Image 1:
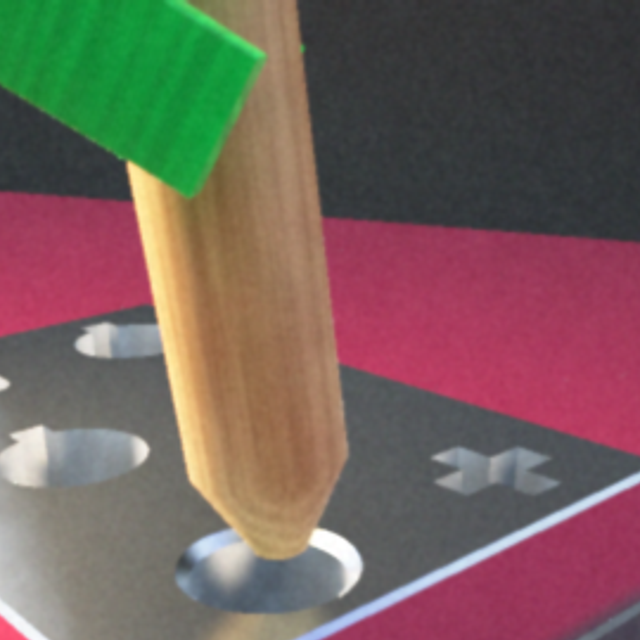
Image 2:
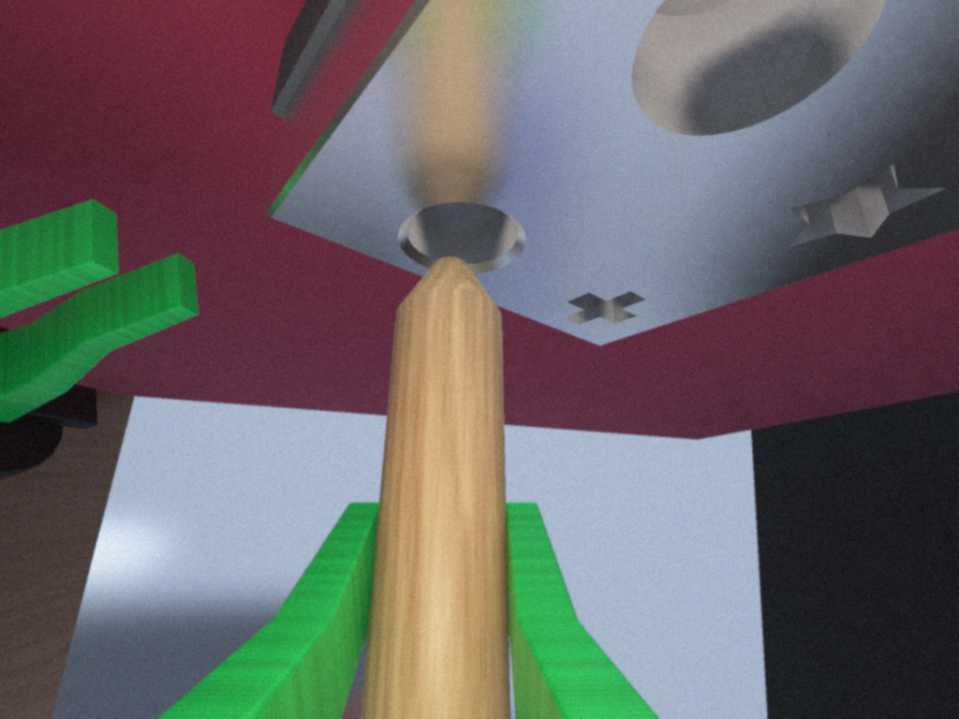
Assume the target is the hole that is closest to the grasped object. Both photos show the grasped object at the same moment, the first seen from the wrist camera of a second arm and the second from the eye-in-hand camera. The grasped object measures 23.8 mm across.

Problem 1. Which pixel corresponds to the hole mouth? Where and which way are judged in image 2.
(462, 242)
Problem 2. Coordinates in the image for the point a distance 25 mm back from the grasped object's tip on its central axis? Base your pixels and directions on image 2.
(447, 362)
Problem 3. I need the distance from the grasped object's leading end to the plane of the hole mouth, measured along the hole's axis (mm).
5.0 mm
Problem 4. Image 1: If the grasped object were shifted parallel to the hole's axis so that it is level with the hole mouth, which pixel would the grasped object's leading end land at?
(282, 574)
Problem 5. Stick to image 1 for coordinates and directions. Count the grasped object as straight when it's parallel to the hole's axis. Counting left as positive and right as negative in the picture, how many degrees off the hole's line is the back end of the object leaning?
6°
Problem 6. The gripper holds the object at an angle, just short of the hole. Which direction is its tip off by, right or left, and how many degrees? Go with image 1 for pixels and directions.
Right, 6 degrees
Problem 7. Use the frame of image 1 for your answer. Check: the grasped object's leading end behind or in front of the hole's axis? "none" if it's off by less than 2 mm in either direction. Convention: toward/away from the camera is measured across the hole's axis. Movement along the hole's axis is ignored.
In front
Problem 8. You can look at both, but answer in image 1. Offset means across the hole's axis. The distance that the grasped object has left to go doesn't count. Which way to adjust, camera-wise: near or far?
Far.
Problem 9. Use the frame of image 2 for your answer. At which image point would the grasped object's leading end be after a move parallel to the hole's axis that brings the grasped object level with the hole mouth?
(451, 249)
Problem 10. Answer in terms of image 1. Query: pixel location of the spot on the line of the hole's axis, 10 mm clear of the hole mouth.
(265, 509)
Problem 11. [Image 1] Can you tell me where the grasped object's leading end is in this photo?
(281, 547)
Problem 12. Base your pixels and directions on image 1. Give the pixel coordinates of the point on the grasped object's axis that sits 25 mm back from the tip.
(257, 393)
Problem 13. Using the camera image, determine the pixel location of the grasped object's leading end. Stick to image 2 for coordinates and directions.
(450, 267)
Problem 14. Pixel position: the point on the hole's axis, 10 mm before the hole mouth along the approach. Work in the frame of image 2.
(461, 280)
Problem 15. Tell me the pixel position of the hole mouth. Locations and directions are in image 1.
(267, 565)
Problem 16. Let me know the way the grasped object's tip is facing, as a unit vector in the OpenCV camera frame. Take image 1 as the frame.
[0.15, 0.88, 0.46]
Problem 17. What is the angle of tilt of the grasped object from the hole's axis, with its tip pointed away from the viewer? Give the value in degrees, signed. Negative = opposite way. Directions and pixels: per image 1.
-1
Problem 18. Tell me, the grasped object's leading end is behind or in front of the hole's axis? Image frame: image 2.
Behind
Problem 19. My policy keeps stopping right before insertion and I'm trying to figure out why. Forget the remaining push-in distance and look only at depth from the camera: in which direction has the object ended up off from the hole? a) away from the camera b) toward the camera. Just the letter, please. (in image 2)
a
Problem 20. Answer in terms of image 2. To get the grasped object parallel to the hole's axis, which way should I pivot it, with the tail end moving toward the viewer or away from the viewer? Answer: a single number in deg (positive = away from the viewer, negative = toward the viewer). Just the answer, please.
6
